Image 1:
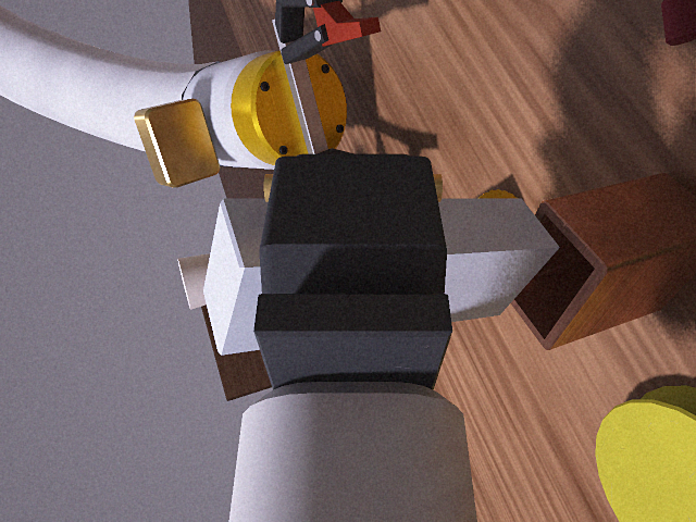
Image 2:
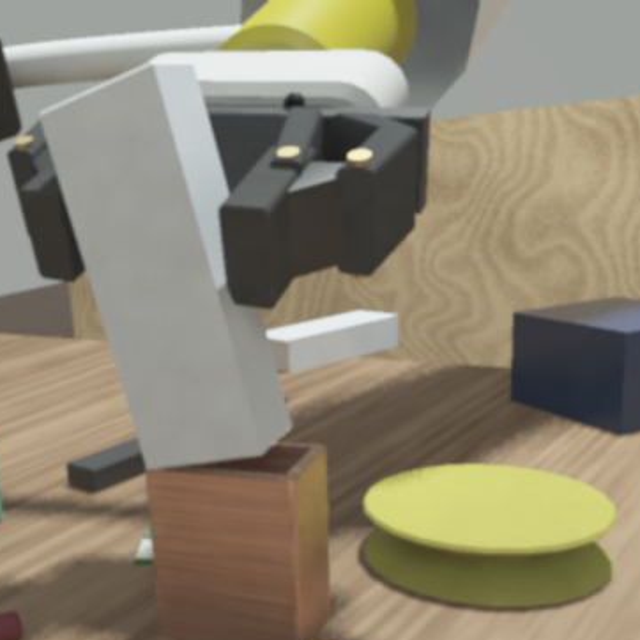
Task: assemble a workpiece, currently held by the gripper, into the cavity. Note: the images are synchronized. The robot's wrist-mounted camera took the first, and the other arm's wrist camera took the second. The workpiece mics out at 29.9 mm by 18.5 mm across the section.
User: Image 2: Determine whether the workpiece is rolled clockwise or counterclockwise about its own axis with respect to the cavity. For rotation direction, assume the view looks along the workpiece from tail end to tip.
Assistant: Clockwise

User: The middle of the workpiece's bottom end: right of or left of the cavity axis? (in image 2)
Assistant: Left

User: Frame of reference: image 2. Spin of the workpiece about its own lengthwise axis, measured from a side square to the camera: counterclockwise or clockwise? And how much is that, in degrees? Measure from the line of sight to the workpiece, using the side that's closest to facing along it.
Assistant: Clockwise, 29 degrees

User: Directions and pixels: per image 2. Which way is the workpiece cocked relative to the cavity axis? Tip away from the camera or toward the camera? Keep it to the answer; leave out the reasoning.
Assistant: Toward

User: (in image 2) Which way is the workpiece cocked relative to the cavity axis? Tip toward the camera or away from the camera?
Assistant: Toward

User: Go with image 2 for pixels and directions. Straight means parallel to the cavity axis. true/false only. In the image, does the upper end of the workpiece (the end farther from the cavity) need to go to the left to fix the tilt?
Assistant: false

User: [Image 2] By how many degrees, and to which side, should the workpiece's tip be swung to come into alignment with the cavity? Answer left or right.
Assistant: 12 degrees, left

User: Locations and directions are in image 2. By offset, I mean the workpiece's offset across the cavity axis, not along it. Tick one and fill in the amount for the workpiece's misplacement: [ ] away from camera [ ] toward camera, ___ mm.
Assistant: Toward camera, 8.9 mm

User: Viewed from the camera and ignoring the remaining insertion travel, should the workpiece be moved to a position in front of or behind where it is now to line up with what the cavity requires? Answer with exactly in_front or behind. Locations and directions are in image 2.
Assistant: behind
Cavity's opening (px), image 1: (544, 279)
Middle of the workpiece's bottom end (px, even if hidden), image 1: (512, 258)
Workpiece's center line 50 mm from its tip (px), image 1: (361, 270)
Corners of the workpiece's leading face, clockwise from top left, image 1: (523, 202), (558, 247), (501, 311), (474, 268)
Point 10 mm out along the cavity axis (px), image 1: (515, 287)
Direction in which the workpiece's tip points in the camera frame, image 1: [0.88, -0.07, 0.47]
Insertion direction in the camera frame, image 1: [0.91, -0.23, 0.33]
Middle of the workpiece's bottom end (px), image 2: (220, 450)
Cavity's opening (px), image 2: (235, 455)
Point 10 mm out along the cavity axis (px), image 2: (233, 416)
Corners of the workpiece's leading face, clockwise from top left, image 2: (151, 470), (183, 446), (289, 430), (261, 455)
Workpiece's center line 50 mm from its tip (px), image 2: (159, 242)
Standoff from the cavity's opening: 4.5 mm
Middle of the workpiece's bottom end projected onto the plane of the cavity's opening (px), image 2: (221, 468)
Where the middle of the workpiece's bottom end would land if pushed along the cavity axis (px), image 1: (524, 255)

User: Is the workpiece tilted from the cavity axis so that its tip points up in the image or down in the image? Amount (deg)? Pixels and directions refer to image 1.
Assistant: Down, 8 degrees
